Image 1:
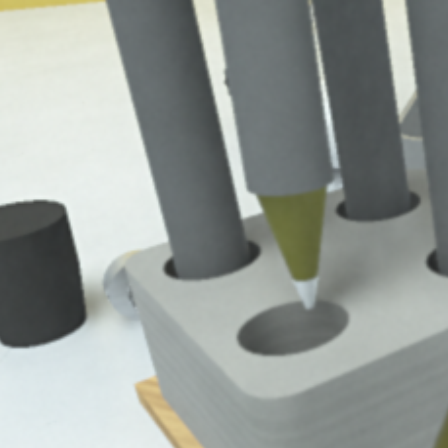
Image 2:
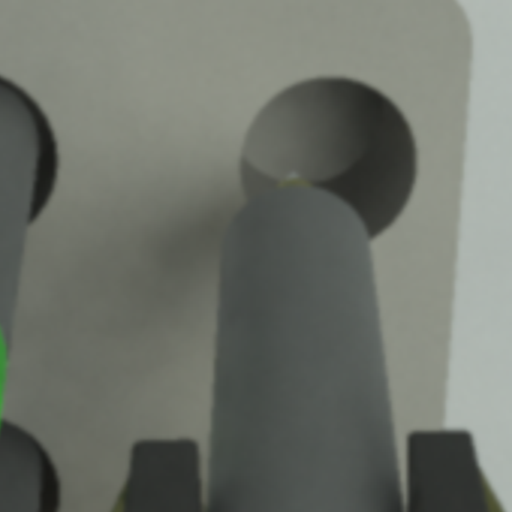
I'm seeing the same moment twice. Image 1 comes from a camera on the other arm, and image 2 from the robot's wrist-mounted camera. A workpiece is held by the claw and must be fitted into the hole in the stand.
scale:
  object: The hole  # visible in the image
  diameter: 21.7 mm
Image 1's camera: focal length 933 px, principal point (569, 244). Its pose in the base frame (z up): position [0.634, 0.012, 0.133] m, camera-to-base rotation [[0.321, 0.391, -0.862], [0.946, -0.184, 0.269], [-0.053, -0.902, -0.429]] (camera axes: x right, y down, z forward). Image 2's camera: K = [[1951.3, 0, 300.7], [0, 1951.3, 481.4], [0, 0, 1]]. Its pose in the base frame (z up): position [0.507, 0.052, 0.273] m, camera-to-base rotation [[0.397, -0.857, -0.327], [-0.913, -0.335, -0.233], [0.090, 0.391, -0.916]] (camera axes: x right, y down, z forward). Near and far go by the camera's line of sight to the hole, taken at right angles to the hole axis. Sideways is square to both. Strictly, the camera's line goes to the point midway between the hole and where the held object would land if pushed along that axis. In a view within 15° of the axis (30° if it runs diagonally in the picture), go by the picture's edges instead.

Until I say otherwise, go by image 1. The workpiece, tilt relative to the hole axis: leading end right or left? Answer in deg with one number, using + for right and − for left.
-2

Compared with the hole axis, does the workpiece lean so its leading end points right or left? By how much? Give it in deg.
2 degrees left
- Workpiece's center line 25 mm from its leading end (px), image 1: (291, 186)

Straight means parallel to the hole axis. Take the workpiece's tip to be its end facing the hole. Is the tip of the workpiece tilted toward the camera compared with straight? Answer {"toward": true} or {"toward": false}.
{"toward": true}

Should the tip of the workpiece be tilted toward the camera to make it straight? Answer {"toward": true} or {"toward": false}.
{"toward": false}
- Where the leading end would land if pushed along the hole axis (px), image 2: (292, 175)
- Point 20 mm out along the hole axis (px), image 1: (274, 235)
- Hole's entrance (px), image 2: (329, 165)
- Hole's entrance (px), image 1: (293, 326)
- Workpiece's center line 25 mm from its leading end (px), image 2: (296, 255)

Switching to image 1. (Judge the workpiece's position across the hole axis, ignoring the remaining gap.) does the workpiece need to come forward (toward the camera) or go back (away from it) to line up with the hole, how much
forward, 2.8 mm

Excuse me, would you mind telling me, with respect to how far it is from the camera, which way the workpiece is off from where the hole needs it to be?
Too far from the camera
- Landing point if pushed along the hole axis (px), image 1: (311, 316)
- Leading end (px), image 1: (309, 307)

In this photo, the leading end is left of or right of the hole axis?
Right

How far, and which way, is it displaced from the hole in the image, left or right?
3.7 mm right
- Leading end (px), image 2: (293, 180)

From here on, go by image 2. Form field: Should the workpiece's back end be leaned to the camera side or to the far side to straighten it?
The back end should be leaned 3° to the camera side.

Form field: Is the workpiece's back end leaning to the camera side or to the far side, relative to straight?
The back end leans 3° to the far side.
